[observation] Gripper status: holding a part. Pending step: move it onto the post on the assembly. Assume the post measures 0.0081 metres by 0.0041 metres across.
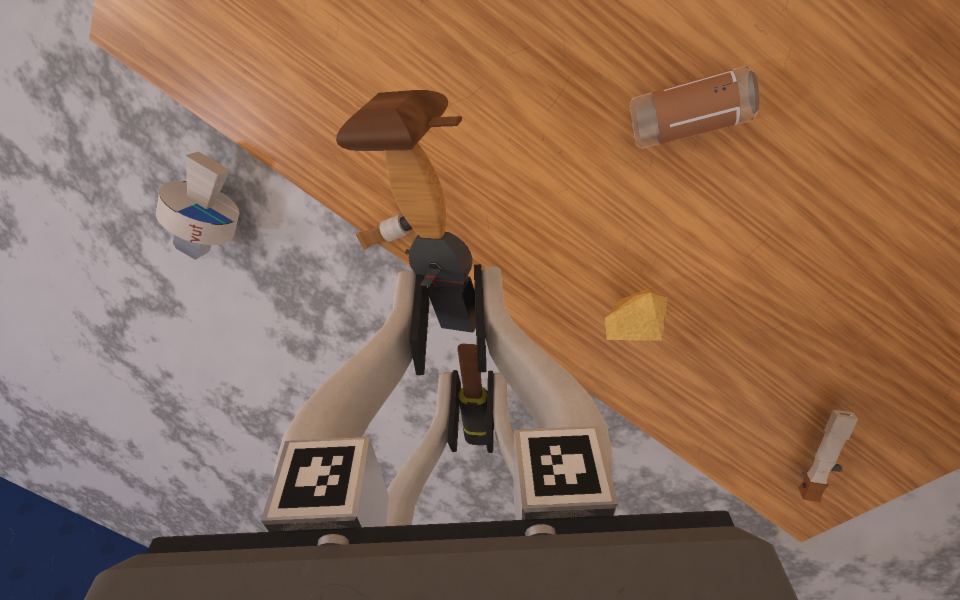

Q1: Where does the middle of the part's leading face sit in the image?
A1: (461, 322)

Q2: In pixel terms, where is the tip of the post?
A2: (467, 348)

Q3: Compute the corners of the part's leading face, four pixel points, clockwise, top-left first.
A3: (450, 311), (482, 315), (473, 333), (440, 328)

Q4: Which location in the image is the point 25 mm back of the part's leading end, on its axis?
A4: (442, 264)

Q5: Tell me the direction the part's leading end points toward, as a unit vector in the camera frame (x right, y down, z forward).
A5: [0.21, 0.71, 0.67]

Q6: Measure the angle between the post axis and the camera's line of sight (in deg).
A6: 36°

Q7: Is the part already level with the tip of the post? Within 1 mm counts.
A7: No

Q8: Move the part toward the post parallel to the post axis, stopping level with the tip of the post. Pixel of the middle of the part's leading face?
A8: (466, 361)

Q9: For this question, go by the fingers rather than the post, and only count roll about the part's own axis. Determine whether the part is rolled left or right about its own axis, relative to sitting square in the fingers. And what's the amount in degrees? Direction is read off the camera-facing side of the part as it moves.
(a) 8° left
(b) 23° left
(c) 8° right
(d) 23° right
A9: b

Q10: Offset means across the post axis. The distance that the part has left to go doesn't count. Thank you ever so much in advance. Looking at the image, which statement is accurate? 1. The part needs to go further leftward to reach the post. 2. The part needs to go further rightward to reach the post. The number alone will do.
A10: 2

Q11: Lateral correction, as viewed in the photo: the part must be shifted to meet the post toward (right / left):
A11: Right

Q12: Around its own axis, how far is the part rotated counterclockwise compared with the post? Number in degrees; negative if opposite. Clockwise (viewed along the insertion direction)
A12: -14

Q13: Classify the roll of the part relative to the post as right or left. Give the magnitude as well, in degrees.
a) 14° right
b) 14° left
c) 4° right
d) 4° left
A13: b

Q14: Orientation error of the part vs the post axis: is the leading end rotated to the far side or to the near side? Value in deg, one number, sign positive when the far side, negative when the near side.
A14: -7

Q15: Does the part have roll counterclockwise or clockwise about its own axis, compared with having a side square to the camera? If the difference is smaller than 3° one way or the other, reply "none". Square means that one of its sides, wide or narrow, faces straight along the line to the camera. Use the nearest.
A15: Clockwise

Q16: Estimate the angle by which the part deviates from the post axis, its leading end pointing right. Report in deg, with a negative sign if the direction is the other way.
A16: +8

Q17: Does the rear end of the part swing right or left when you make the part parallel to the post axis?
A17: Right

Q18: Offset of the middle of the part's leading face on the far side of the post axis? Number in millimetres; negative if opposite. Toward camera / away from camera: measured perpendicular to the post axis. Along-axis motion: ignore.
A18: -6

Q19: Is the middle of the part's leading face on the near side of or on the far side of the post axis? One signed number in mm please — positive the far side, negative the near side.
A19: -6

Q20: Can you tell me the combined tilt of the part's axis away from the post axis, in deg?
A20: 11°
